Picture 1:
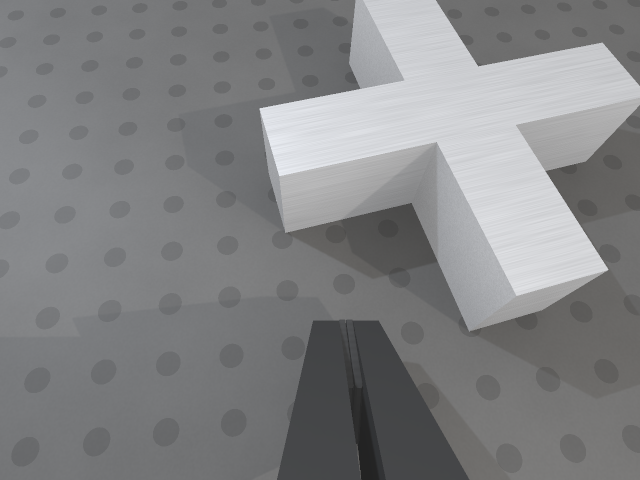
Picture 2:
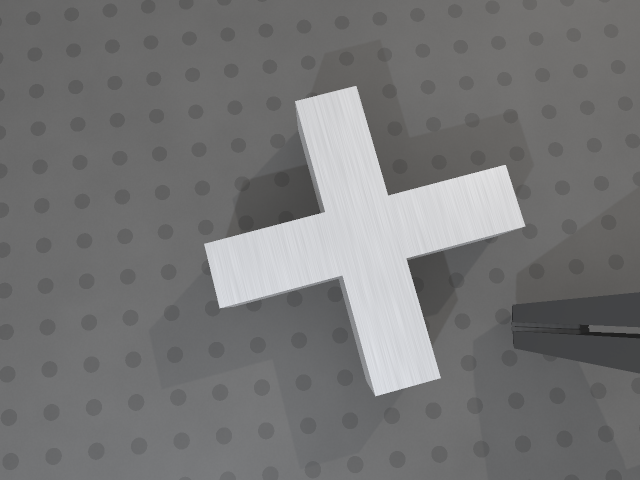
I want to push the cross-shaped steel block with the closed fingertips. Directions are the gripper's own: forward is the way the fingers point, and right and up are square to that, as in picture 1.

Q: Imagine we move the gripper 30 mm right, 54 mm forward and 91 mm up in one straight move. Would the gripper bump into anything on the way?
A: Yes.

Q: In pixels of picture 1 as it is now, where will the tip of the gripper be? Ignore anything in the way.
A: (435, 6)

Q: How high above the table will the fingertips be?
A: 44 mm

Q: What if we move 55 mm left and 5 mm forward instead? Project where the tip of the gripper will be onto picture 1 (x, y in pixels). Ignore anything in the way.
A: (156, 335)

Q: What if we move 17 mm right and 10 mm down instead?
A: (400, 373)

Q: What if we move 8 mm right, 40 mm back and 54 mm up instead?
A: (430, 219)
